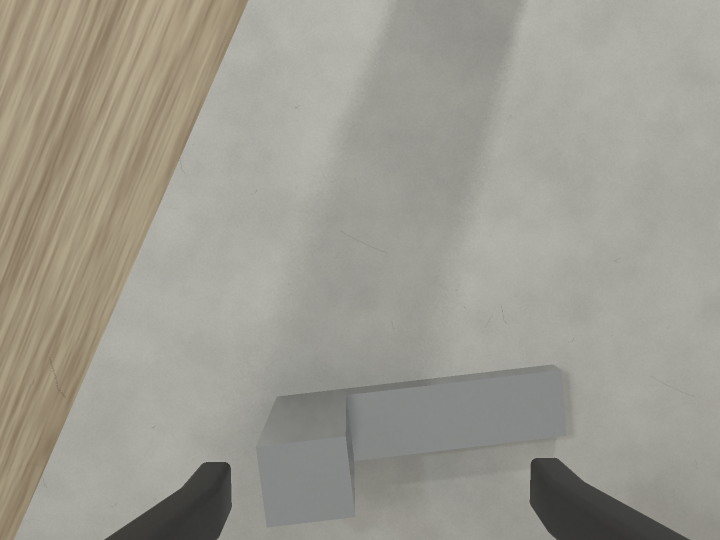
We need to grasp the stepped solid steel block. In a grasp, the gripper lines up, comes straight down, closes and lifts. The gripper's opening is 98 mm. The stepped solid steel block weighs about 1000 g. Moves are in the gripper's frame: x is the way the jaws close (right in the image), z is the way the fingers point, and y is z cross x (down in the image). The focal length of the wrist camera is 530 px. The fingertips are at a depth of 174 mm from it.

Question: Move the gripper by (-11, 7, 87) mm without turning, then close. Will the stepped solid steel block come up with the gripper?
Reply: Yes

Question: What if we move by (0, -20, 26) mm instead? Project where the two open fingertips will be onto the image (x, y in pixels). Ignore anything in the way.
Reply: (245, 402) and (508, 399)
